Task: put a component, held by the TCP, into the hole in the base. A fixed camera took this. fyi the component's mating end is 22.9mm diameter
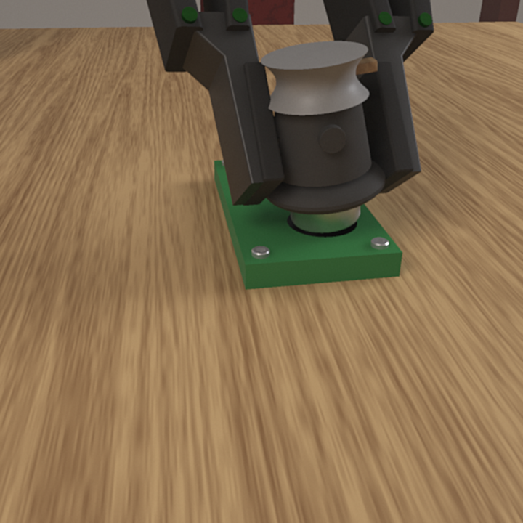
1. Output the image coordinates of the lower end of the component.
(325, 216)

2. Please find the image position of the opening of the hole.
(322, 221)

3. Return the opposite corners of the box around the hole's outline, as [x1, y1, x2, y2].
[287, 207, 357, 237]

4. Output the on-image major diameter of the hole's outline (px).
70 px

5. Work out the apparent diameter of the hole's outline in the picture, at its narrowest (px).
30 px

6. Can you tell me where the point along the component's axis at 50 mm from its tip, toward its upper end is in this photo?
(314, 62)

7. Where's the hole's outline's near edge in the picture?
(320, 237)

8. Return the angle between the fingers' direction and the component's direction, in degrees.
41 degrees

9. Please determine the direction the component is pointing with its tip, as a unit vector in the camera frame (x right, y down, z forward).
[0.12, 0.84, 0.52]

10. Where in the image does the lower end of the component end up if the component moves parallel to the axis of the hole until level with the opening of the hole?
(324, 224)

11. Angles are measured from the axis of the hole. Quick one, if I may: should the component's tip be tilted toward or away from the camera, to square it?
Toward

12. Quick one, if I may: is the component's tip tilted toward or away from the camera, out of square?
Away

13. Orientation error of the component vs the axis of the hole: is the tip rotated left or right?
right

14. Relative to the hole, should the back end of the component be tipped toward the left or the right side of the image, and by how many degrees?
Toward the right side, 7 degrees

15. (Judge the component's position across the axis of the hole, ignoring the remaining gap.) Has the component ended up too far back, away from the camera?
No
